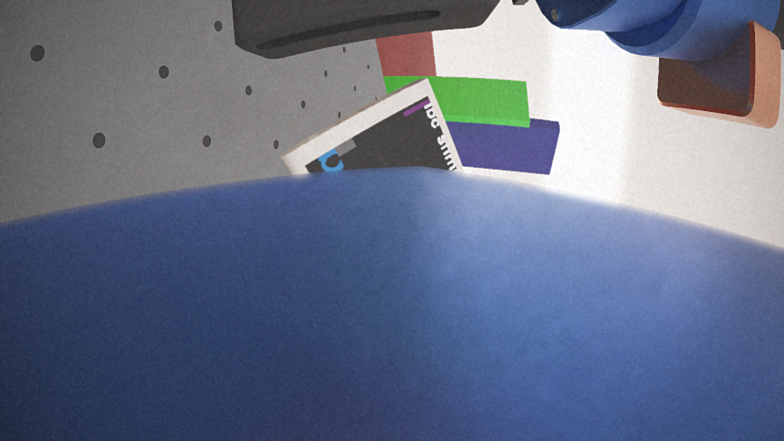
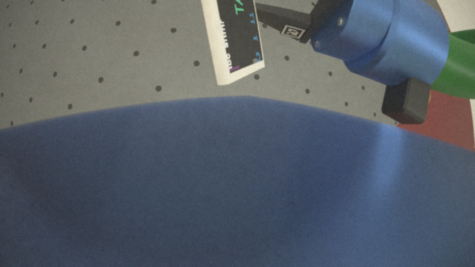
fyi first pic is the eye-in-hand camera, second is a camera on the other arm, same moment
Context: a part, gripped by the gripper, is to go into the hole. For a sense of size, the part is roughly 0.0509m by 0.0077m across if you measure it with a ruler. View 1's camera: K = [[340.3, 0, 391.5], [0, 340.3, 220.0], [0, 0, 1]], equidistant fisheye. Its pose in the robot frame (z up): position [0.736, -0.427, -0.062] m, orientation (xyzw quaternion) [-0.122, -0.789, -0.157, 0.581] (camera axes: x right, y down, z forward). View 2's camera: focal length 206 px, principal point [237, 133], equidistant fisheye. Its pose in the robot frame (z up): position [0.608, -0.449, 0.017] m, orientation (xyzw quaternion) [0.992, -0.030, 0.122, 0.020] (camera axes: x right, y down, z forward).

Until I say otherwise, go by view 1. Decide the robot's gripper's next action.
Swing the part's tail end 17 degrees to the left and 10 degrees toward the viewer, pivoting on its tip. Twist it 31 degrees anticlockwise, as seen from its tail end. Shift the part 0.001 m to the left and 0.007 m toward the viewer. Then slide it straight in.

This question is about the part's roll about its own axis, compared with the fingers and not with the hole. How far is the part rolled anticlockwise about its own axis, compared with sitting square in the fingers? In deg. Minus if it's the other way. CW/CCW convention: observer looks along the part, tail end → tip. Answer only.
-36
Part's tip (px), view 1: [357, 111]
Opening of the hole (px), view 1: [343, 27]
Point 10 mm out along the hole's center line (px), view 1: [348, 62]
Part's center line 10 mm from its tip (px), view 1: [372, 141]
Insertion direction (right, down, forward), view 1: [-0.13, -0.95, -0.28]
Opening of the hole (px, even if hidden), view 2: [253, 113]
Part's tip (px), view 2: [244, 74]
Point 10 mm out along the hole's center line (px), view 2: [254, 97]
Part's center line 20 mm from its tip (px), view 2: [239, 42]
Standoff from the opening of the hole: 0.024 m
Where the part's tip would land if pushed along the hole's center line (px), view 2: [242, 112]
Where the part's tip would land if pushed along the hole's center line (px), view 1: [346, 34]

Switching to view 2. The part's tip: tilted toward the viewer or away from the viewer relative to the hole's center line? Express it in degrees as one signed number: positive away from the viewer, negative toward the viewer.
16
